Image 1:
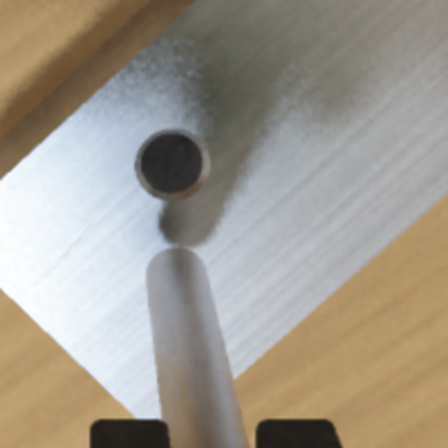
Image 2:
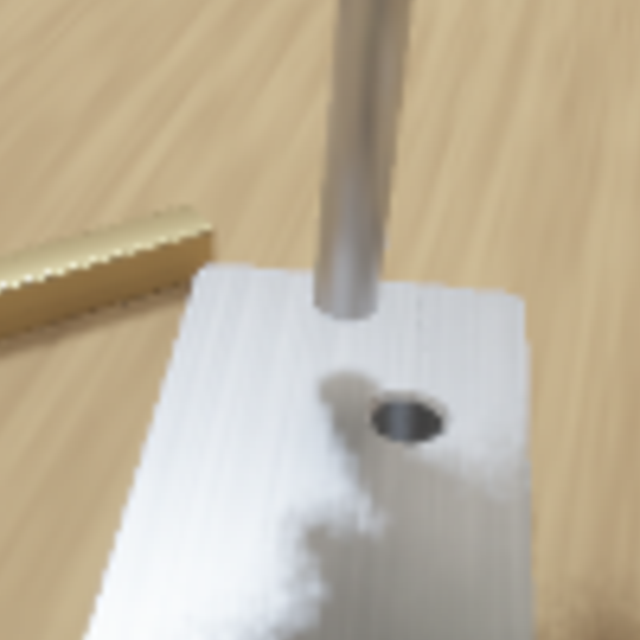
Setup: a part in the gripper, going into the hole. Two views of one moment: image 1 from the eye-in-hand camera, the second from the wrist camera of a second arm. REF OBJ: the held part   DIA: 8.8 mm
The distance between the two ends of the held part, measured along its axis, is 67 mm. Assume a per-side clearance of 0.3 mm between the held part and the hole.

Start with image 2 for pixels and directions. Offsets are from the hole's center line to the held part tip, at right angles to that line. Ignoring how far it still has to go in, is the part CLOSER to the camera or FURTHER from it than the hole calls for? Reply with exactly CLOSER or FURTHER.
FURTHER
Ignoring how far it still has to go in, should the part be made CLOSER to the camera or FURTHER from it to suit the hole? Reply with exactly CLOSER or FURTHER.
CLOSER
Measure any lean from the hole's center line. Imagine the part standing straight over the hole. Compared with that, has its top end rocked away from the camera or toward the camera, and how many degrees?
Away from the camera, 3 degrees.
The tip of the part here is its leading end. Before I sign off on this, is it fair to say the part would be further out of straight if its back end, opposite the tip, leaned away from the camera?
Yes
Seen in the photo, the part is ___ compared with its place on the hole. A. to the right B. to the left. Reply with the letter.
B
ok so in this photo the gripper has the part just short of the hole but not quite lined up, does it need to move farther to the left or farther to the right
farther to the right
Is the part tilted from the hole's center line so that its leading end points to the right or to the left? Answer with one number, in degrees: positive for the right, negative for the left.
-1
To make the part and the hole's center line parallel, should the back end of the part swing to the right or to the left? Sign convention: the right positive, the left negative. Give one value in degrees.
-1
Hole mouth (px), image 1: [172, 165]
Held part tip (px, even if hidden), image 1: [175, 273]
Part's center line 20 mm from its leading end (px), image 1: [186, 334]
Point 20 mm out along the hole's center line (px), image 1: [189, 207]
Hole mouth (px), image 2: [407, 415]
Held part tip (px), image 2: [344, 308]
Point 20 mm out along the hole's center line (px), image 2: [422, 286]
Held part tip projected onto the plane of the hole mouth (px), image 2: [340, 365]
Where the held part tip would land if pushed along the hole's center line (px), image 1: [168, 251]
